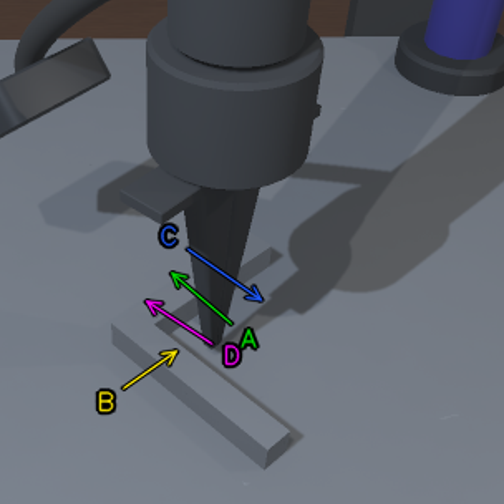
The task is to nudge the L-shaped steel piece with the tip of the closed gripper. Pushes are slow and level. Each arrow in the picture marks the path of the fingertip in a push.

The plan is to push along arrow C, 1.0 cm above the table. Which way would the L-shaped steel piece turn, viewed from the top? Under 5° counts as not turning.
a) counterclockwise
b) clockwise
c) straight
b
